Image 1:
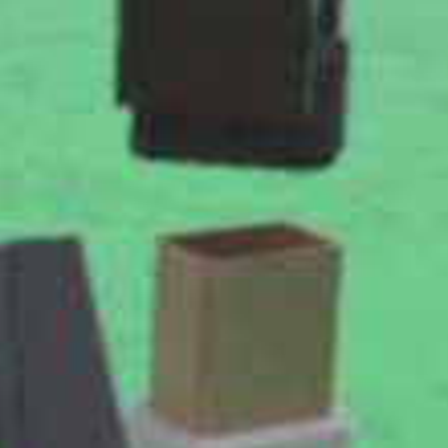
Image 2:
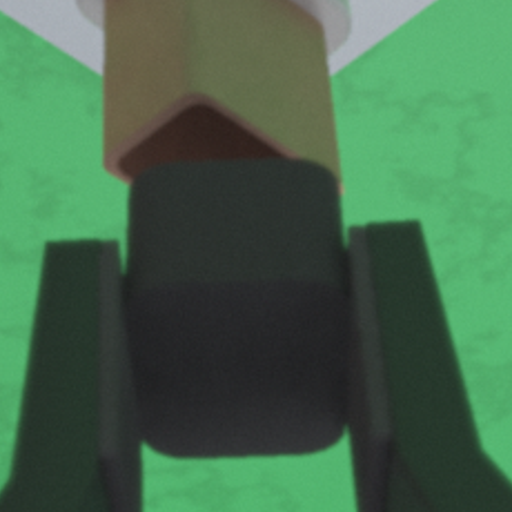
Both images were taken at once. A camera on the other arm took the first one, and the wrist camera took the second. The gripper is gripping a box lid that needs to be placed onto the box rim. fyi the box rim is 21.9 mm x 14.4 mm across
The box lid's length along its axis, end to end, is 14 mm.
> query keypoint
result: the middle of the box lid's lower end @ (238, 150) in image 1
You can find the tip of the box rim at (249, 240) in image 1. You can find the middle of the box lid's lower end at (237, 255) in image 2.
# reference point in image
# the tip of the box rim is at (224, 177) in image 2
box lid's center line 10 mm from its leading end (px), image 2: (239, 341)
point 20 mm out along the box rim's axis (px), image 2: (233, 341)
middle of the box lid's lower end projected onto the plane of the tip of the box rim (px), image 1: (233, 237)
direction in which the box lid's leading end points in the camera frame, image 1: [0.01, 0.95, 0.31]
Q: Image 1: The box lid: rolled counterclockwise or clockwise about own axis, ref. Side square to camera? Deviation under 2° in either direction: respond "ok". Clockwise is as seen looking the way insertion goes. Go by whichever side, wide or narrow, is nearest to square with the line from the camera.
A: clockwise
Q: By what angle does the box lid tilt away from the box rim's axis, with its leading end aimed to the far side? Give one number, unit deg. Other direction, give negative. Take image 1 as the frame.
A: 1.5
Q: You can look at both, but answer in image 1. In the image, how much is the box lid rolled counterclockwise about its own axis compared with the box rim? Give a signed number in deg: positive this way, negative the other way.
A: -43.2
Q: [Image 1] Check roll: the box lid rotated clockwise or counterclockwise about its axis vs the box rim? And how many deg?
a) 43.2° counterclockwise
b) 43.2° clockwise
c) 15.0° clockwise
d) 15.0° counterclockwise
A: b
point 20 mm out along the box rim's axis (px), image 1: (257, 89)
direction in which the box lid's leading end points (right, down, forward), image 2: [-0.03, -0.77, 0.64]
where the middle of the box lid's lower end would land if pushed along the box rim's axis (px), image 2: (232, 162)
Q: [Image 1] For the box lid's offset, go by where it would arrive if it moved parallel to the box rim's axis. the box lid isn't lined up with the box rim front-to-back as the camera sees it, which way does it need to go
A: forward, toward the camera
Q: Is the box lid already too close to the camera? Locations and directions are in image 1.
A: No
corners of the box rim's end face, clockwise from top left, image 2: (92, 164), (194, 85), (352, 190), (251, 258)
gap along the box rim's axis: 11.8 mm
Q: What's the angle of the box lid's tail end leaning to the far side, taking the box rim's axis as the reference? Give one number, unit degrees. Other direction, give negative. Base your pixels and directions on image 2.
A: -0.9
